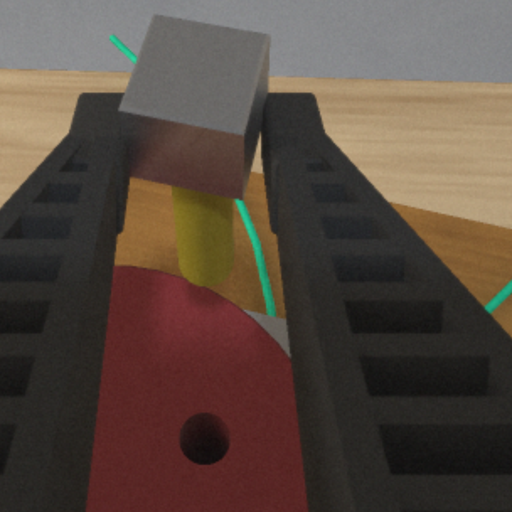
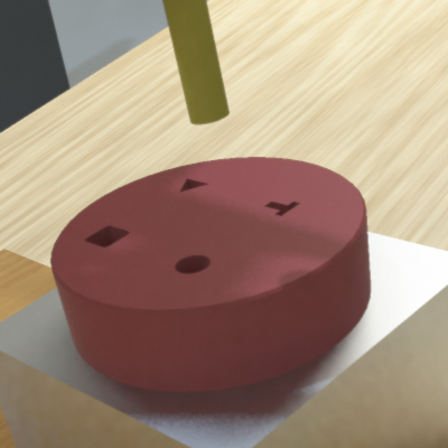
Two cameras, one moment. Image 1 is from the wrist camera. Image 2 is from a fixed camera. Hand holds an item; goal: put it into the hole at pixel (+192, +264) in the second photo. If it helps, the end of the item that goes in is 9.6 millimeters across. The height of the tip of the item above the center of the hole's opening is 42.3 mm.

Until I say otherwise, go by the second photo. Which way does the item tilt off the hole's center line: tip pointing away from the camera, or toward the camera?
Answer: Toward

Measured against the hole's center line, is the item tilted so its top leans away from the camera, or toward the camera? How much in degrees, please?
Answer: Away, 4 degrees

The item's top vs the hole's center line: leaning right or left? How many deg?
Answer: Left, 3 degrees

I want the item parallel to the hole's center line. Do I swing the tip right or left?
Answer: Left

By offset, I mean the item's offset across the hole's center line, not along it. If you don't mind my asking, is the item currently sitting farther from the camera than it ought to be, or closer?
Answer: closer

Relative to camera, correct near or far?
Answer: Far

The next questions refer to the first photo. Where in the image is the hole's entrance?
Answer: (204, 438)

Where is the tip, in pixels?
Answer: (206, 260)

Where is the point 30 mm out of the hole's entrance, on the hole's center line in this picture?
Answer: (204, 366)

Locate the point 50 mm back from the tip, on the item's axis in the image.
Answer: (197, 93)

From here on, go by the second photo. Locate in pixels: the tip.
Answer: (209, 117)

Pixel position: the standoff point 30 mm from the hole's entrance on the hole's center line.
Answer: (173, 161)

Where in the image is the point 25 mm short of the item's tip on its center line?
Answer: (186, 9)

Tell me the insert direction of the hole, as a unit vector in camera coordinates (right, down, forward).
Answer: [0.19, 0.78, 0.59]

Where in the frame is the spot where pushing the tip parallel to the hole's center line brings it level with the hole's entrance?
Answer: (234, 270)

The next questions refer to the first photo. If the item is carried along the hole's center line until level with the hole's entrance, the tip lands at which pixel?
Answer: (206, 371)
